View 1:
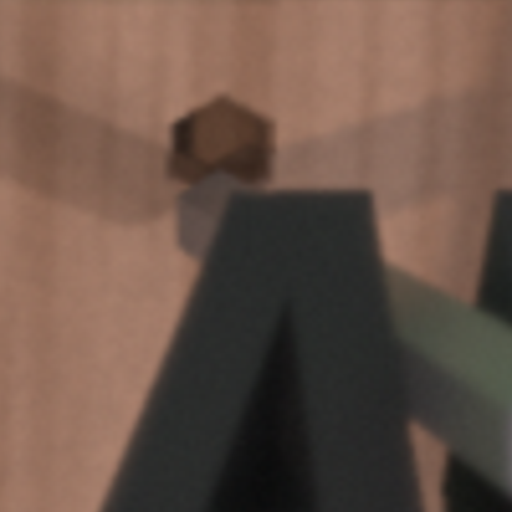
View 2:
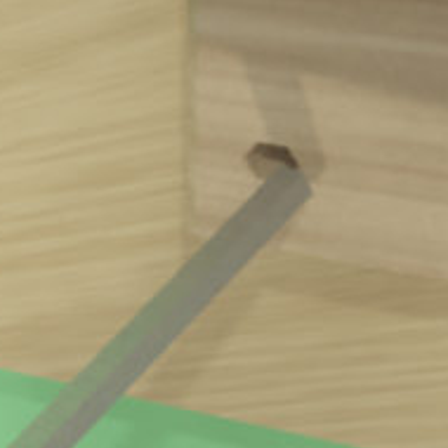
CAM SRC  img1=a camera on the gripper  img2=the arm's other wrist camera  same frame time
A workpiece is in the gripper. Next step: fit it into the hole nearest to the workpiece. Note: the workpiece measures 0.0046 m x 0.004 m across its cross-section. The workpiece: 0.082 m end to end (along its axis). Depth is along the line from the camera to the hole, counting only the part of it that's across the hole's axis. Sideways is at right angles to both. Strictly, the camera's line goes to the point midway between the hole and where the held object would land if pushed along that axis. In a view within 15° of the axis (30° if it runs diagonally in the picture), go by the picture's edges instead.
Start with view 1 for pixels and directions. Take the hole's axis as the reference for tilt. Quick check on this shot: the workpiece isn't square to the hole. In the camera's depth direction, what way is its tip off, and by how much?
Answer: Away from the camera, 14.0°
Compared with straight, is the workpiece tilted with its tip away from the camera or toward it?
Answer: It's tilted with its tip away from the camera.
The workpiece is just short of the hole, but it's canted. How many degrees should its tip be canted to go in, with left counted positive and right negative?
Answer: -5.2°
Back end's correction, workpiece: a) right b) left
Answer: b
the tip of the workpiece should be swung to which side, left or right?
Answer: right
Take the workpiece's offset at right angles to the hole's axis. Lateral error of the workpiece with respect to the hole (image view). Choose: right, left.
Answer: Left
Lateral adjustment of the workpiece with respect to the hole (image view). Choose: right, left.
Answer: Right
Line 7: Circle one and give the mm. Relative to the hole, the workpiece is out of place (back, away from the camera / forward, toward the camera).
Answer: Back, away from the camera, 2.4 mm
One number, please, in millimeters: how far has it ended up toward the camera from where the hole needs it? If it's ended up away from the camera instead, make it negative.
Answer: -2.4 mm
